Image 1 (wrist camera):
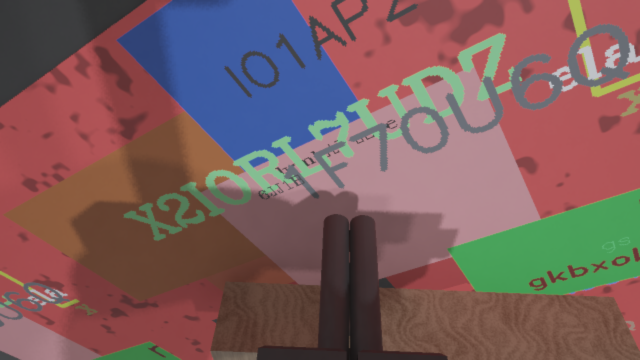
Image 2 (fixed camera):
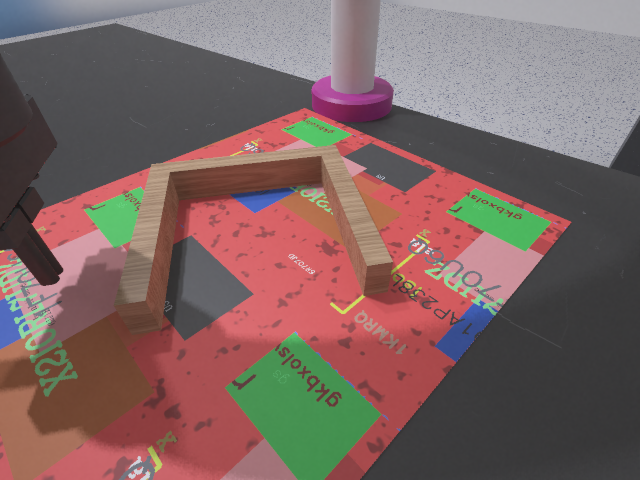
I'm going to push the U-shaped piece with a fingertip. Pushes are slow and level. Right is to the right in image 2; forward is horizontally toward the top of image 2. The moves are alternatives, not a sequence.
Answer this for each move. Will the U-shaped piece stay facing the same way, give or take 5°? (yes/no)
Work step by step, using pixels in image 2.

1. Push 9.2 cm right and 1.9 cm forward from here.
Center of mass: [253, 204]
Path: [52, 277] to [222, 252]
Looking along the push, its line passes 4.3 cm right of the center of mass.
Pushing on the right turns it counterclockwise.
Answer: no

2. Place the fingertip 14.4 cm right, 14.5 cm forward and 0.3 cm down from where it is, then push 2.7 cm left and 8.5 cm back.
Center of mass: [253, 204]
Path: [312, 151] to [270, 212]
Looking along the push, its line passes 1.3 cm left of the center of mass.
Pushing on the left turns it clockwise.
Answer: no

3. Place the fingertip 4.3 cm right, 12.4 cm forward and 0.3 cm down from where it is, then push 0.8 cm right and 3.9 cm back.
Center of mass: [253, 204]
Path: [188, 165] to [185, 192]
Looking along the push, its line passes 4.8 cm right of the center of mass.
Pushing on the right turns it counterclockwise.
Answer: no

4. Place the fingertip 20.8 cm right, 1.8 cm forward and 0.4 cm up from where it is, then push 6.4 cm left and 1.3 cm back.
Center of mass: [253, 204]
Path: [418, 246] to [308, 263]
Looking along the push, its line passes 6.7 cm left of the center of mass.
Pushing on the left turns it clockwise.
Answer: no

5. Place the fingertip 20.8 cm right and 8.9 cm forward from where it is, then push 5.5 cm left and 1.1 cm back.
Center of mass: [253, 204]
Path: [398, 185] to [323, 195]
Looking along the push, its line passes 0.2 cm right of the center of mass.
That leaves almost no lever to turn it.
Answer: yes

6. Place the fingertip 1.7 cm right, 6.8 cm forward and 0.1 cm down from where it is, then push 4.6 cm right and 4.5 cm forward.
Center of mass: [253, 204]
Path: [130, 205] to [210, 171]
Looking along the push, its line passes 6.2 cm left of the center of mass.
Pushing on the left turns it clockwise.
Answer: no
